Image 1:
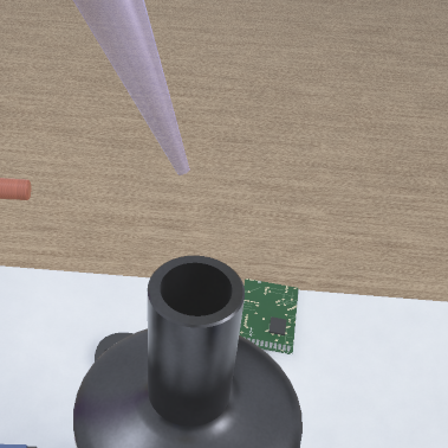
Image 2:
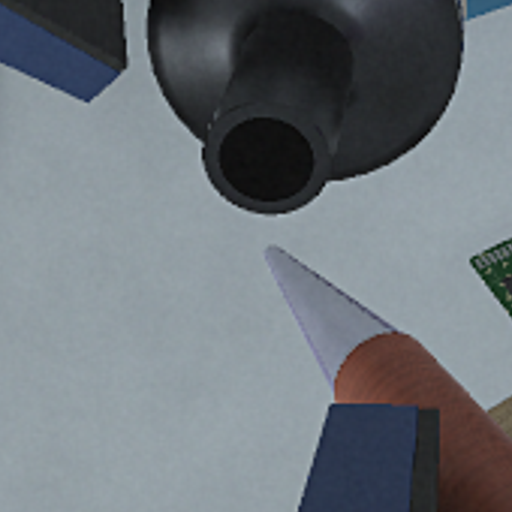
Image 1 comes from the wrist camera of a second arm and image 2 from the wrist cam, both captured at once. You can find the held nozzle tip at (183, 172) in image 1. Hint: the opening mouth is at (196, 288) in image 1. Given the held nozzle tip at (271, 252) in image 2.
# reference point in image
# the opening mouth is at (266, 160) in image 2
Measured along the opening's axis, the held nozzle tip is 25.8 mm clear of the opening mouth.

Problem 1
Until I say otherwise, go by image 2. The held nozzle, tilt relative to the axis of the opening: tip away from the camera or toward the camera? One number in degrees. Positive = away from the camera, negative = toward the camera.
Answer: 13
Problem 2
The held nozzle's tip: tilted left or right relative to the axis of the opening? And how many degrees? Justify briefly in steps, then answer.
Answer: Tip at (271, 252)
50 mm back along its center line: (442, 448)
If it were straight, that would be at (196, 509)
The difference has a component of 218.0 px right
At about 9.7 px/mm, that's 218.0 / 9.7 = 22.5 mm
Its back end leans asin(22.5 / 50) = 27° that way, so its tip points left
Final answer: Left, 27 degrees
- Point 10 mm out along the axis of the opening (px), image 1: (198, 251)
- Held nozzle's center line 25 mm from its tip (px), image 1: (123, 29)
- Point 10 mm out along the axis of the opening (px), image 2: (255, 192)
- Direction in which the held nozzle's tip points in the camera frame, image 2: [-0.51, -0.30, 0.81]
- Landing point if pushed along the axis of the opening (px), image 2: (297, 161)
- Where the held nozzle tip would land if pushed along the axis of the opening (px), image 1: (179, 276)
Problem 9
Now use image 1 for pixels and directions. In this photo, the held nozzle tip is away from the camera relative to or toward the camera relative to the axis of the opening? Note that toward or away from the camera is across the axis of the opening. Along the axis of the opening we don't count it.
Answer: Away
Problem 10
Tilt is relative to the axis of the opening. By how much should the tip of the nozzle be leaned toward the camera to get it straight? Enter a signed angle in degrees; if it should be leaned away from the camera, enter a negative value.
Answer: -17°
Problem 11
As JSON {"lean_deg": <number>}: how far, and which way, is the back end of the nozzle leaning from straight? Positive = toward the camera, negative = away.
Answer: {"lean_deg": -17}
